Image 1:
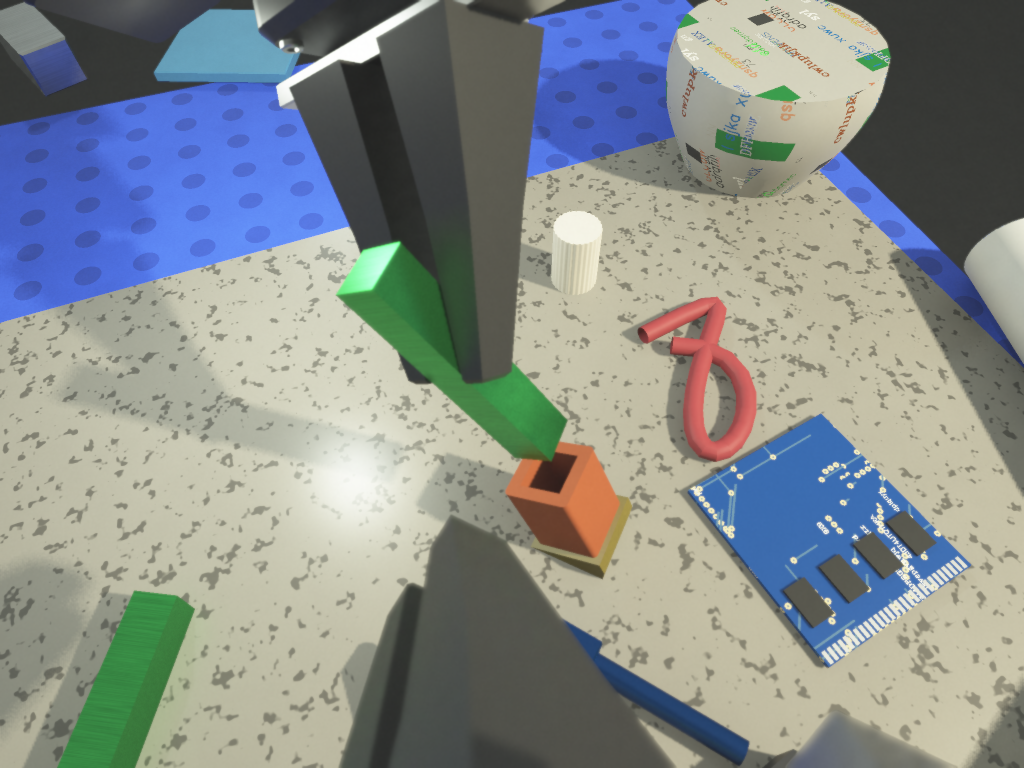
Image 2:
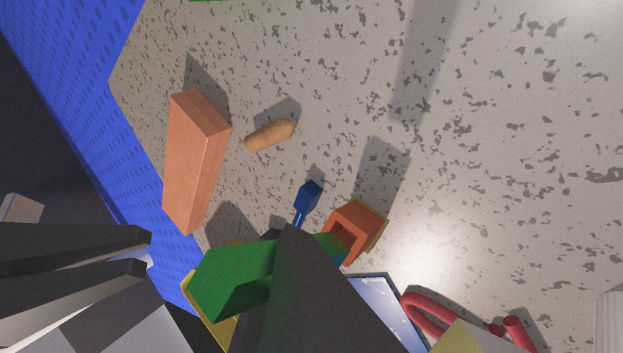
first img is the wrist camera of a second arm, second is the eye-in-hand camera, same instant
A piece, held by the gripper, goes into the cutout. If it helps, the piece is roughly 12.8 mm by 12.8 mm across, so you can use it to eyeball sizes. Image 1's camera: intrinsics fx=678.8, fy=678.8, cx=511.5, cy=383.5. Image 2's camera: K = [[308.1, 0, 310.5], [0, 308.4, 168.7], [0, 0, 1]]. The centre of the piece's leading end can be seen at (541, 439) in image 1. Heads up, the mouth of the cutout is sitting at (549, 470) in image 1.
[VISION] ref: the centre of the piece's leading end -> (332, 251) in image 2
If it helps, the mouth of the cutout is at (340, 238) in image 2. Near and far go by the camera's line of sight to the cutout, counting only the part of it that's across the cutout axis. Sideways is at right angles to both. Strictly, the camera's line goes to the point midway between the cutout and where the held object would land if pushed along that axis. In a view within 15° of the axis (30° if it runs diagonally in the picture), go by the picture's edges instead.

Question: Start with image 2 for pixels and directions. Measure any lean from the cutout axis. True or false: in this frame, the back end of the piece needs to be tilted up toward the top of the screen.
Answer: False
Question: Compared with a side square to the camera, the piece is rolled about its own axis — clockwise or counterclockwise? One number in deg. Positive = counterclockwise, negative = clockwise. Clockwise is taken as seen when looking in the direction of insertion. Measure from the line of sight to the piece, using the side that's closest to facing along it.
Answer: 36
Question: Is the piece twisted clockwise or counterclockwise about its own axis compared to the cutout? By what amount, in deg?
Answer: 0°
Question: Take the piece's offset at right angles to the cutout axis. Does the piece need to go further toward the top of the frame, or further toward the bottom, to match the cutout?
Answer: Further toward the top
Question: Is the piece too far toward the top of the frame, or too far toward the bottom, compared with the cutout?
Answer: Too far toward the bottom
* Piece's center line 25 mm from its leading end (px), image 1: (488, 387)
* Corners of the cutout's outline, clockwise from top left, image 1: (539, 449), (577, 455), (559, 493), (520, 485)
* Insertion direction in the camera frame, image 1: [0.38, 0.66, 0.65]
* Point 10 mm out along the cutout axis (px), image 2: (331, 245)
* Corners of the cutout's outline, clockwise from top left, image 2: (335, 220), (358, 237), (344, 257), (323, 240)
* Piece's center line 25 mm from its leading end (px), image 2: (303, 260)
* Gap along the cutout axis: 12 mm
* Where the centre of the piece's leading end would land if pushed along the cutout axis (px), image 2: (343, 243)
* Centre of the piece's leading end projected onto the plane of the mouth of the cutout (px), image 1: (555, 464)
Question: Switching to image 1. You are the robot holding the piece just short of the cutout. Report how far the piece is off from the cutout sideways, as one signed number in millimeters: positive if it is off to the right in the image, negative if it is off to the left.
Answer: +2 mm
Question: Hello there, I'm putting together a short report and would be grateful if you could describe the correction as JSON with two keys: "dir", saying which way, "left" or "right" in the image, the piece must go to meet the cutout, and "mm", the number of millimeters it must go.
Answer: {"dir": "left", "mm": 2}
